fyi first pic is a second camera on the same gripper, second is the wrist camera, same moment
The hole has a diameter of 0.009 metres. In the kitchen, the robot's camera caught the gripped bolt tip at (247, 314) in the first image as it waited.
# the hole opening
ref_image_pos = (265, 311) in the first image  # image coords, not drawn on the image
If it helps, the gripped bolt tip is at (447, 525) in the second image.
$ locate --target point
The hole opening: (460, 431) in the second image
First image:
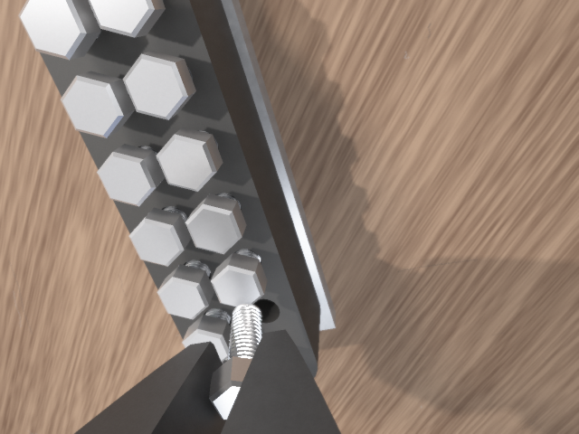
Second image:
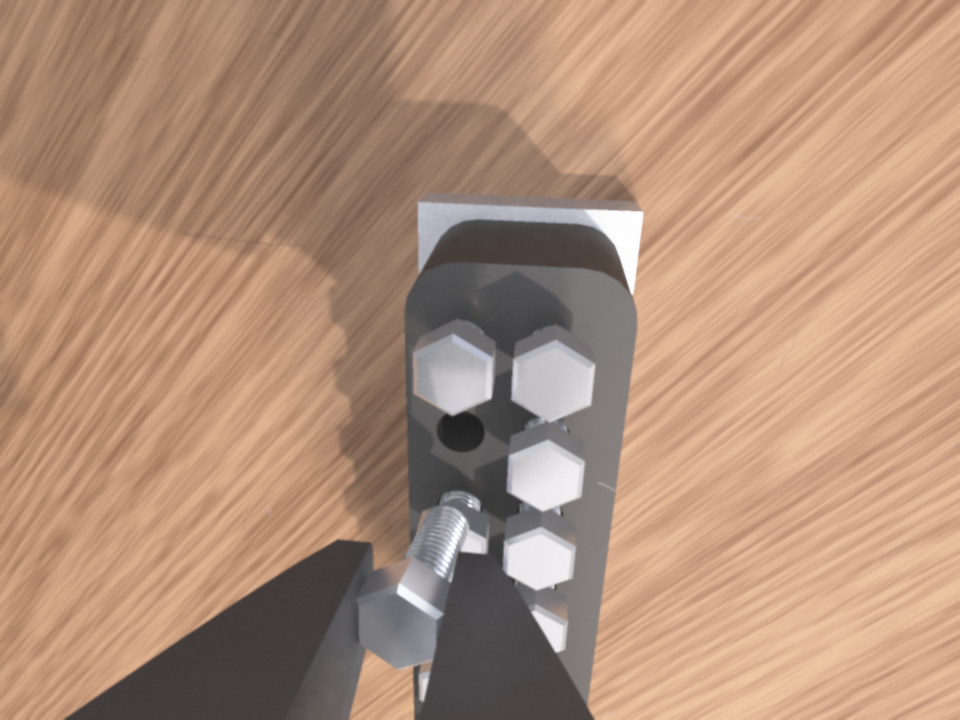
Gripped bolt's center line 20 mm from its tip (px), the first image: (244, 375)
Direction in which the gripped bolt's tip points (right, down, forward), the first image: [-0.05, -0.51, 0.86]
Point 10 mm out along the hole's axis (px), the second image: (453, 461)
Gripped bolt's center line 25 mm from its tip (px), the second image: (402, 619)
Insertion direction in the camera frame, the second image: [0.10, -0.42, 0.90]
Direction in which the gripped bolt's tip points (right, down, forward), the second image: [0.20, -0.30, 0.93]
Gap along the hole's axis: 14 mm
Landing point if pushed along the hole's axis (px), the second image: (457, 477)
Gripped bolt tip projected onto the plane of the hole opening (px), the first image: (255, 283)
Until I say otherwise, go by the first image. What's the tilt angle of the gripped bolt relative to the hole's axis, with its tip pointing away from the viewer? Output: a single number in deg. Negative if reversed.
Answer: -3
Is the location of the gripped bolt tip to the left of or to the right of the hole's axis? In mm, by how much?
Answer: Left, 5 mm
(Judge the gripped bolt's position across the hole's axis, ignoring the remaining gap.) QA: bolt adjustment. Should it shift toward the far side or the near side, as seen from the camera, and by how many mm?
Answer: Far side, 9 mm
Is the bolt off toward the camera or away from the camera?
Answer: toward the camera
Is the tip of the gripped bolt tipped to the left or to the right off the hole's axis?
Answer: Left
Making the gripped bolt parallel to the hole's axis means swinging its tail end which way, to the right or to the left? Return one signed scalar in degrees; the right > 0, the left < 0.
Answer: -9
